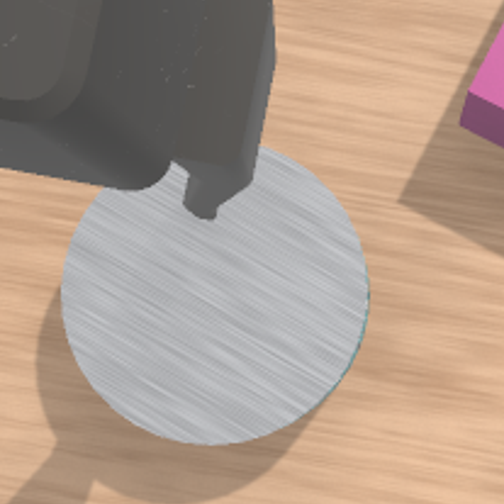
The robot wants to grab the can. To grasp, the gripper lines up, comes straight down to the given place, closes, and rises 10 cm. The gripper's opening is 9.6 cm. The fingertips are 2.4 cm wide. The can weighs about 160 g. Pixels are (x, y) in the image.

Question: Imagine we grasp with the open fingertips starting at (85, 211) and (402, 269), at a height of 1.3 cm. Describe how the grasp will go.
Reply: It's held firmly, and lifts cleanly.
